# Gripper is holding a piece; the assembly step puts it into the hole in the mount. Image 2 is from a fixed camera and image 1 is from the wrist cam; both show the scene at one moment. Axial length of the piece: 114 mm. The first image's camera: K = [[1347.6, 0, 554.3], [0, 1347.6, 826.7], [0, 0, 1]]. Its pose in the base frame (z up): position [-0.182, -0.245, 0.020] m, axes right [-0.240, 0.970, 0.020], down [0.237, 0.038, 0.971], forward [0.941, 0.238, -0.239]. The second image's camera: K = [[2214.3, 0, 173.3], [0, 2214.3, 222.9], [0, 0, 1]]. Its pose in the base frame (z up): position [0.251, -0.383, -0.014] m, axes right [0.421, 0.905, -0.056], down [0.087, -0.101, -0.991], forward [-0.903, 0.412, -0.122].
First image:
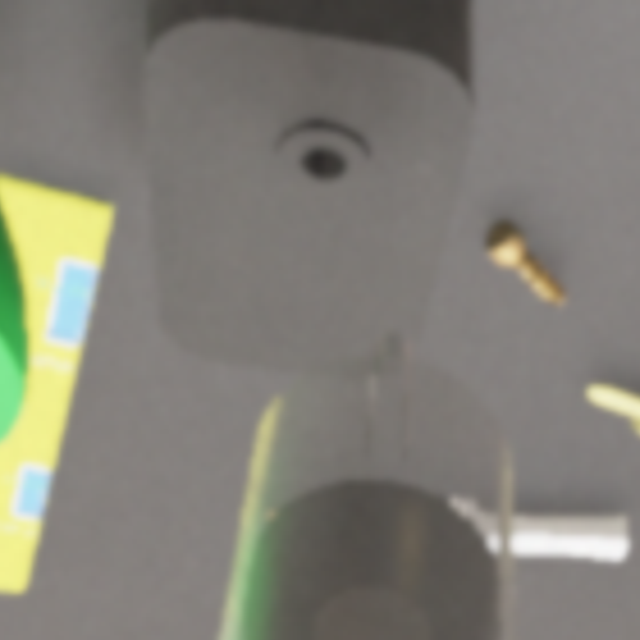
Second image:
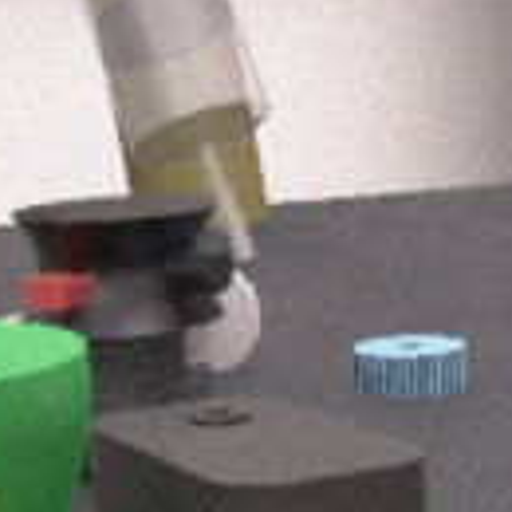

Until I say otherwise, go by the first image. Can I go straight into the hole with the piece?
Not yet. Swing the piece's rear end 3 deg right and 27 deg away from the camera, pivoting on its tip. Move the piece 7.6 mm left and 1.7 mm away from the camera. Then slide it straight in.
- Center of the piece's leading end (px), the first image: [393, 345]
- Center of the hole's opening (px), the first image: [323, 164]
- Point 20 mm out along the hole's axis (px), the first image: [319, 327]
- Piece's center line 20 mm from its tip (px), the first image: [385, 455]
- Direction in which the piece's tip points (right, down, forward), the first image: [-0.04, -0.75, 0.66]
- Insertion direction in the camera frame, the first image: [-0.02, -0.97, 0.24]
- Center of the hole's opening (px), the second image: [219, 412]
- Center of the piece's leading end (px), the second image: [247, 261]
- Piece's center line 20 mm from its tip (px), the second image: [206, 147]
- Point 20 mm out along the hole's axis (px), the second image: [212, 285]
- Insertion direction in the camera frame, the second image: [0.06, 0.99, 0.12]
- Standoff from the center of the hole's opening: 22.7 mm
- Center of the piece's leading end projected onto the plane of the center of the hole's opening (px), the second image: [254, 403]
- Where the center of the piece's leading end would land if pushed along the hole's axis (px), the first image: [395, 159]
